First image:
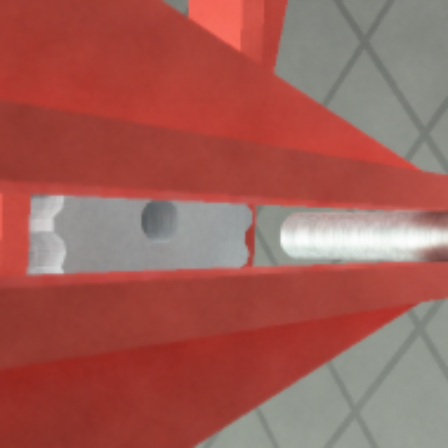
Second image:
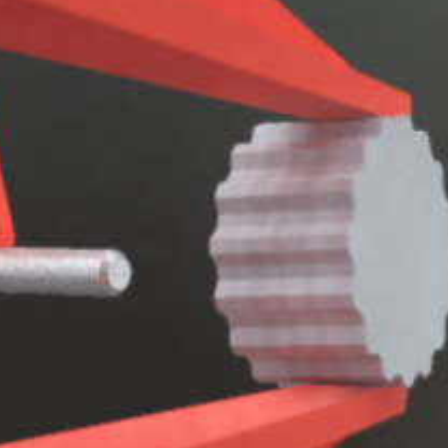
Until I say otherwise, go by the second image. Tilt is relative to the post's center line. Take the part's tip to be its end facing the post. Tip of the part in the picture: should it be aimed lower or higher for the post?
higher
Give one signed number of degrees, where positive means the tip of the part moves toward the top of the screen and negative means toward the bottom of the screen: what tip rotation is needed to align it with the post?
3.2
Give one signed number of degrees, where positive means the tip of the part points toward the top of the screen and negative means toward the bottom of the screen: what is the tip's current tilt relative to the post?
-3.2
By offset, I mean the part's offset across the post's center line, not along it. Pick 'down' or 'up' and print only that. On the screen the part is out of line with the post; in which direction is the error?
up
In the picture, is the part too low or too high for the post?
It's too high in the picture.
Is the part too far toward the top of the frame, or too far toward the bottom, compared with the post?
Too far toward the top
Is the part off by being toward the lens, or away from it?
Toward the lens, 2.3 mm.
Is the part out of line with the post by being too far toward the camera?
Yes
